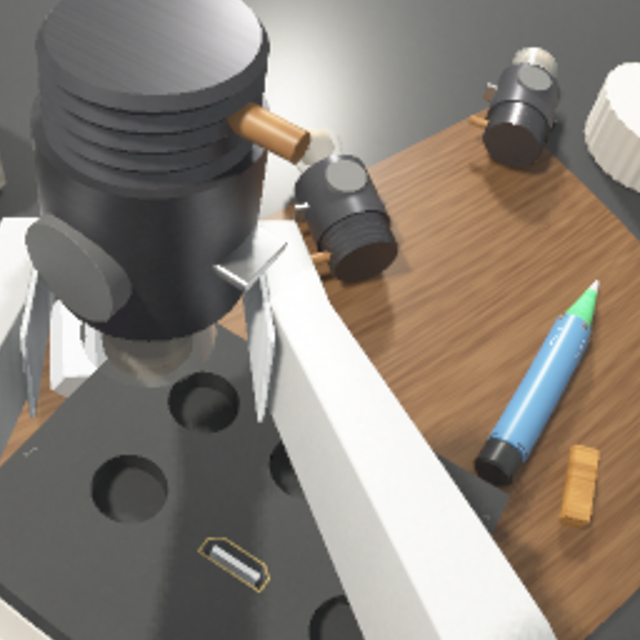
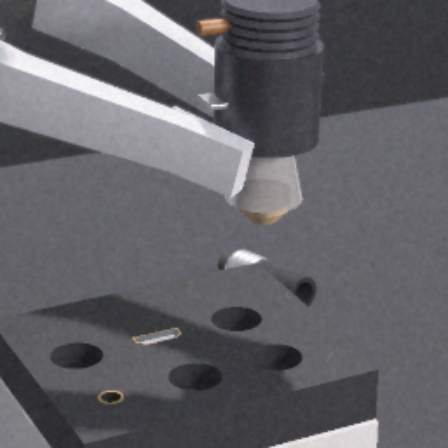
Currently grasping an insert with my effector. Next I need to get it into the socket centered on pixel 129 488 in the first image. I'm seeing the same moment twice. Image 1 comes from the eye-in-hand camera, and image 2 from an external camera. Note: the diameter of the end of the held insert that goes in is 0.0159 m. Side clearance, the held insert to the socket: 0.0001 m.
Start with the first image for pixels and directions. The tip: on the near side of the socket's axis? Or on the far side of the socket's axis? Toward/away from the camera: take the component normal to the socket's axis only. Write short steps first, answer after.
The first image: tip at (147, 352), socket at (129, 488)
The second image: tip at (262, 218), socket at (236, 318)
Let g be the gap along the axis, d the offset away from the first image's camera, and s the offset to the right in the first image
s ≈ 2.0 mm
In the first image it looks 24.4 mm out along the axis: 0.4 g + 0.91 d - 0.01 s = 24.4
In the second image it looks 30.2 mm out along the axis: 0.88 g - 0.23 d - 0.42 s = 30.2
Solving: g = 37.9 mm, d = 10.2 mm
Answer: Far side

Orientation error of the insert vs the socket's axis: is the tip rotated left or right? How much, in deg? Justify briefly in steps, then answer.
Tip at (147, 352)
50 mm back along its center line: (150, 139)
If it were straight, that would be at (161, 142)
The difference has a component of 11.1 px left
At about 7.55 px/mm, that's 11.1 / 7.55 = 1.5 mm
Its back end leans asin(1.5 / 50) = 2° that way, so its tip points right
Answer: Right, 2 degrees
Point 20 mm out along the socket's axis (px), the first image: (131, 446)
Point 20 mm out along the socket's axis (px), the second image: (236, 262)
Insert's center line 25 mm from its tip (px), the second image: (265, 141)
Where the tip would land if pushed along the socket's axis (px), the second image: (261, 328)
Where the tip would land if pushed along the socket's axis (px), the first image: (141, 447)

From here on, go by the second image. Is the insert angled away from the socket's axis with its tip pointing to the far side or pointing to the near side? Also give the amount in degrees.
Near side, 1 degree
